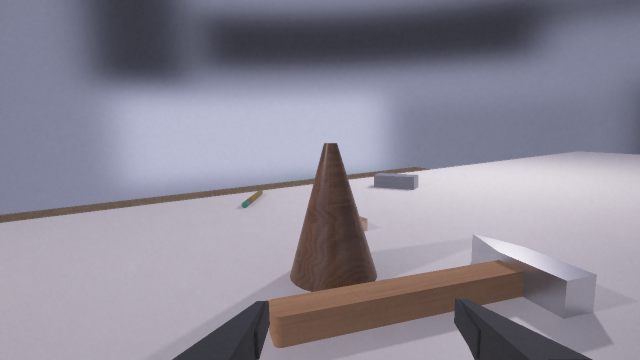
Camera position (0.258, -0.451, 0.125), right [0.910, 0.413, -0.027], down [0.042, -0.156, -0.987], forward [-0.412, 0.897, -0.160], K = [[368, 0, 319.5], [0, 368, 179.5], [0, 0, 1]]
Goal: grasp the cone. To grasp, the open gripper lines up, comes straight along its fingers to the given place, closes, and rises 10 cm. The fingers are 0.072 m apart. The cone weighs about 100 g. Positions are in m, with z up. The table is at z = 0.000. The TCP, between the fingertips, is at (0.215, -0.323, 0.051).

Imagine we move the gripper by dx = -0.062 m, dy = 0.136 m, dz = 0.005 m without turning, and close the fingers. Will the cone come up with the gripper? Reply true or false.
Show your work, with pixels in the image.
Open fingertips: (294, 209) and (385, 208)
Their height above the table: 0.056 m
Way in: clear.
The fingers overlap it by 0.018 m from their tips.
Width at the pads: 0.041 m
Once gripped, the pads press on it about 20° from head-on.
Weight: about 100 g
Center of mass: (332, 237)
The pads can hold that.
Answer: true
